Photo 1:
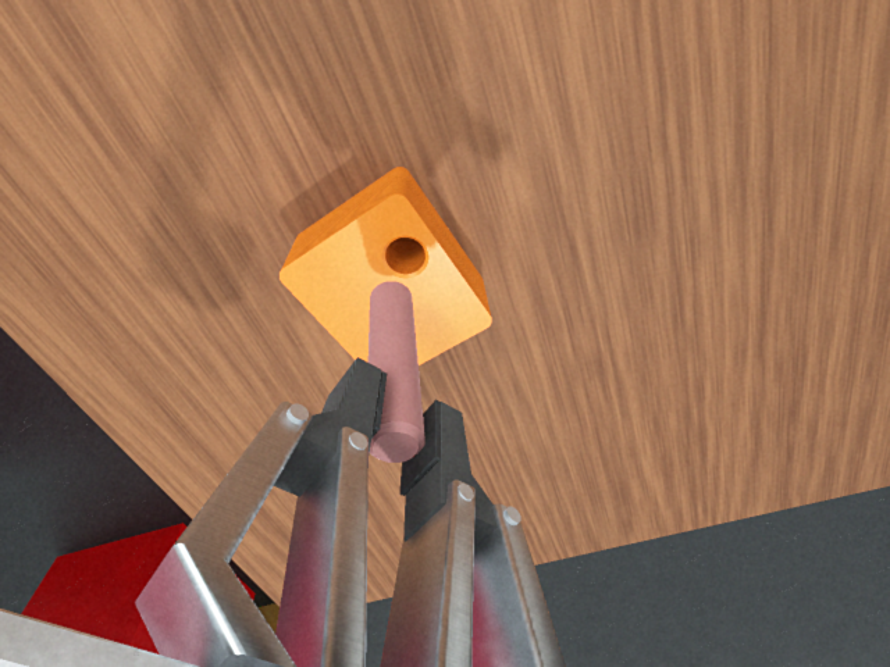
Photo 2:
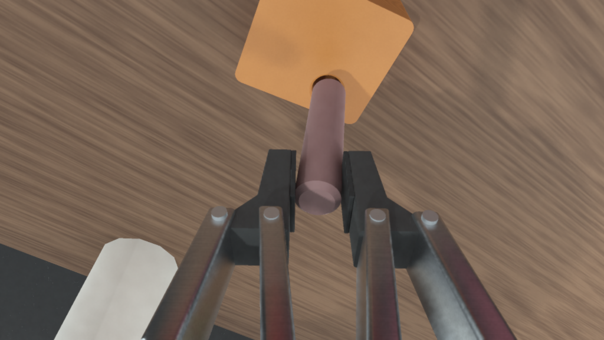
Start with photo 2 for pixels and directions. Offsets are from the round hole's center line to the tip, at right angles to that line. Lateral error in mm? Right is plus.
1.0 mm

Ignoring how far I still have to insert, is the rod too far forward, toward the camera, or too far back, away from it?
It's too far forward.

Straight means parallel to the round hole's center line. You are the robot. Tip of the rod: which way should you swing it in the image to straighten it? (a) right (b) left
b
